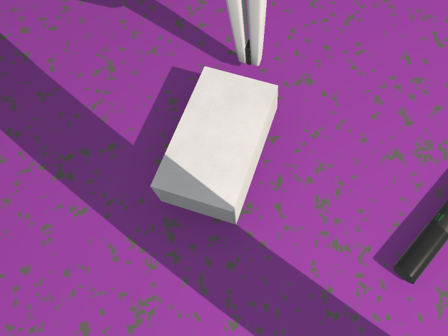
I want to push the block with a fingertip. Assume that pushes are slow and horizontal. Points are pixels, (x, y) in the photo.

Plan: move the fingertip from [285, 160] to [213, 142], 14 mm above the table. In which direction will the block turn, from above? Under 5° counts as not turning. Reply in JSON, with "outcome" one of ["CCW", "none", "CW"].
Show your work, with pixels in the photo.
In the photo, it goes mostly left.
The center of mass is at [219, 143].
The push's line passes through the center of mass.
Pushing left, through the center of mass, slides it with almost no turn.
Answer: {"outcome": "none"}
